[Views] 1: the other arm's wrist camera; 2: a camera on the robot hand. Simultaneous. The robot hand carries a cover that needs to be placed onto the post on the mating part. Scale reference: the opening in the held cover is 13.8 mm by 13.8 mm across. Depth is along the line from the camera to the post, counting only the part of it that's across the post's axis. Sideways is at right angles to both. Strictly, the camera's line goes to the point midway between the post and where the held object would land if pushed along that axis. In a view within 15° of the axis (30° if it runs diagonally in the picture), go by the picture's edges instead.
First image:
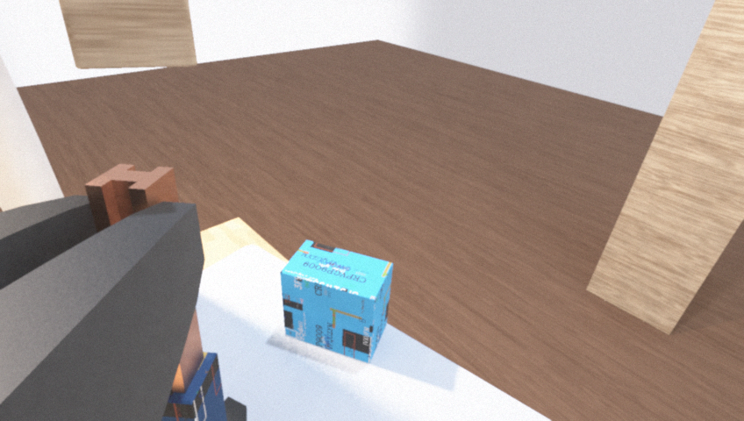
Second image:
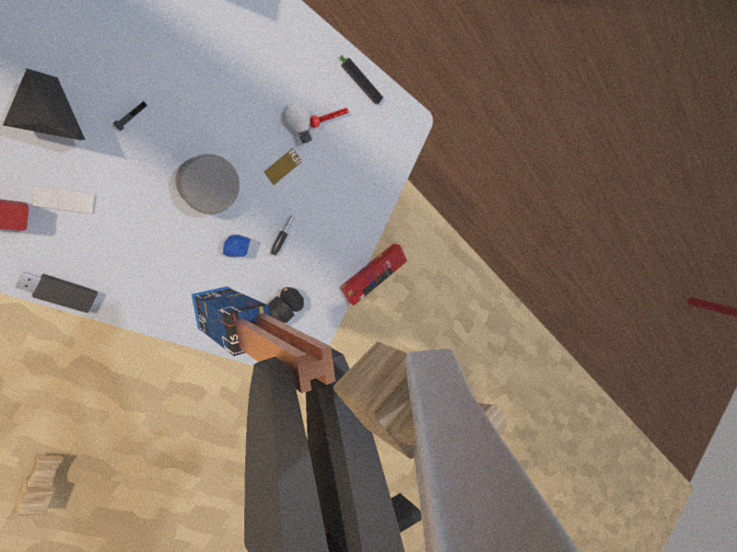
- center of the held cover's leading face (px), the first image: x=139, y=62
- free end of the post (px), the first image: x=131, y=175
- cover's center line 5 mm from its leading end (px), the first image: x=134, y=34
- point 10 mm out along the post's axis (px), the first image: x=122, y=132
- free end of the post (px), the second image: x=316, y=369
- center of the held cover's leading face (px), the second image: x=372, y=384
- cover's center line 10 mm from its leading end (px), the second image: x=391, y=395
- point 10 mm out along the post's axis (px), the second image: x=330, y=378
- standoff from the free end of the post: 25 mm
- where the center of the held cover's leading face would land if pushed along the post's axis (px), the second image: x=332, y=363
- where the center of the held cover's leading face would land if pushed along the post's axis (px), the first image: x=160, y=177
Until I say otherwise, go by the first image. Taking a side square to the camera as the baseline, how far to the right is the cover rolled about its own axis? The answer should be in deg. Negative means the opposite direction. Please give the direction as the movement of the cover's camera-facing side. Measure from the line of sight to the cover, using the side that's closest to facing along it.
-0.5
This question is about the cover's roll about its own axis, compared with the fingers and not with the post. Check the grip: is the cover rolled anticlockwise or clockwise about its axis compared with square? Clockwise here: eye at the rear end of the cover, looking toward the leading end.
anticlockwise
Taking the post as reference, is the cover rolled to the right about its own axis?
yes
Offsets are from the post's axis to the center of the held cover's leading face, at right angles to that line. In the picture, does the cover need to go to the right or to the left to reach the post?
It needs to go to the left.
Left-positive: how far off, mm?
-6 mm
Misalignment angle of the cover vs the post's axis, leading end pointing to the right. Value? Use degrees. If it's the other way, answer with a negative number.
0.9
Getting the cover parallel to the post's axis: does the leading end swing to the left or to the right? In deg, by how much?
left, 0.9°
